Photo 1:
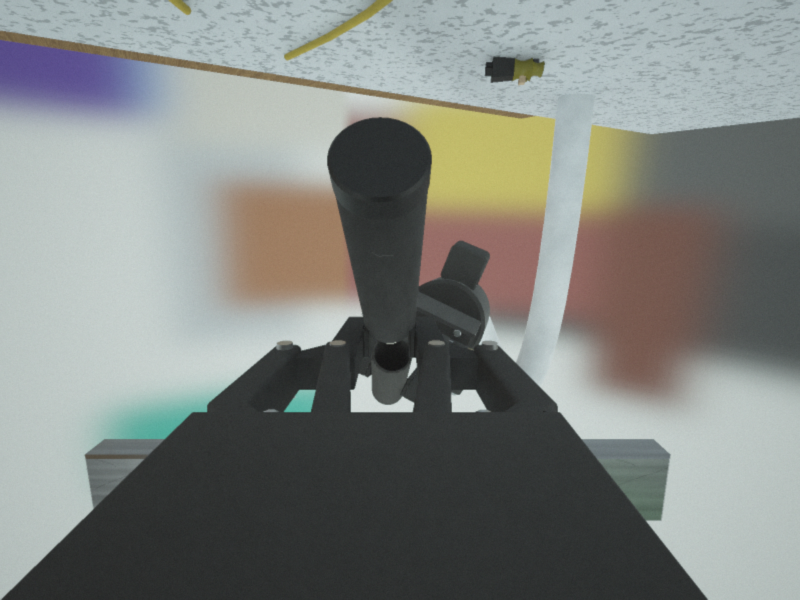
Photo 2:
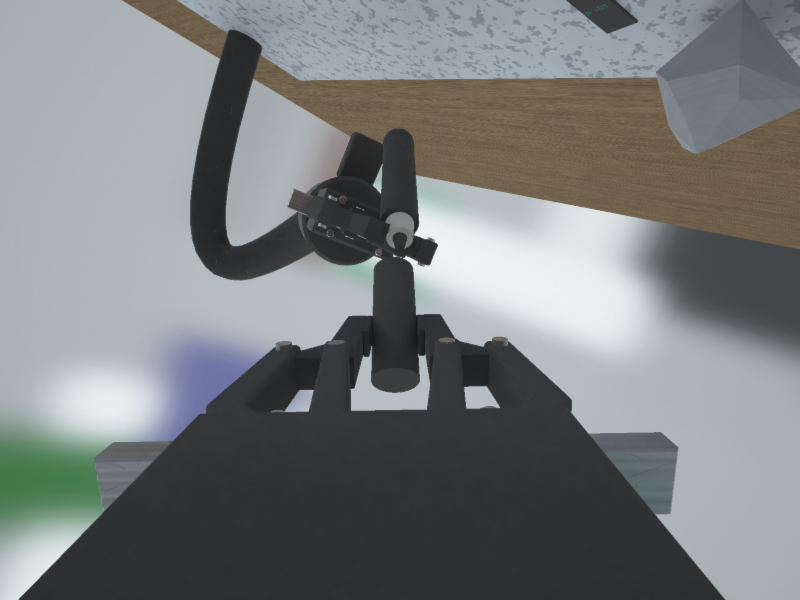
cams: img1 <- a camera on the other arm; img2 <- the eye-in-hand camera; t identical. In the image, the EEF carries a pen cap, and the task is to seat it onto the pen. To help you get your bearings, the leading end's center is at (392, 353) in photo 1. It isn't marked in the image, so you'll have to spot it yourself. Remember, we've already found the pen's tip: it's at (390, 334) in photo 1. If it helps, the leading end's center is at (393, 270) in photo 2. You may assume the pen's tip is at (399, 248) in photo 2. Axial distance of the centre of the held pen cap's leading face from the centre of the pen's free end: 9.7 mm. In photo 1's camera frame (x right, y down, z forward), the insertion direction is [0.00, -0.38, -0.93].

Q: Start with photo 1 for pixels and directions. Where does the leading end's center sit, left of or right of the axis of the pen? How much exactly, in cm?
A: right, 0.01 cm

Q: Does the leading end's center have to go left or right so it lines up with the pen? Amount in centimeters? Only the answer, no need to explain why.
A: left, 0.01 cm

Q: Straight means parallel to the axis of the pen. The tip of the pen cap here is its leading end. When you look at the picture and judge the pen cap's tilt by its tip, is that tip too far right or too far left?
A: The tip is too far right.

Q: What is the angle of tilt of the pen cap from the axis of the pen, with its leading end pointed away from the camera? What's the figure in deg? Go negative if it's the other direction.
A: 4.6

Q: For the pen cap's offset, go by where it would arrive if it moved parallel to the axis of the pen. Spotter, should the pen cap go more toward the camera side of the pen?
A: No

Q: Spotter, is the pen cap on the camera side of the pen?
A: Yes
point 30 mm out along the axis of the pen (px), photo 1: (392, 354)
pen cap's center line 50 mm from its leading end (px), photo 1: (388, 387)
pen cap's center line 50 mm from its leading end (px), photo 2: (395, 373)
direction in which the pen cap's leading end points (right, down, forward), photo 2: [-0.02, -0.76, 0.65]
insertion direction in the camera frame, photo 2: [-0.01, -0.69, 0.72]
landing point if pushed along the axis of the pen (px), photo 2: (393, 256)
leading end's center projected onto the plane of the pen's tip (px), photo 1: (391, 346)
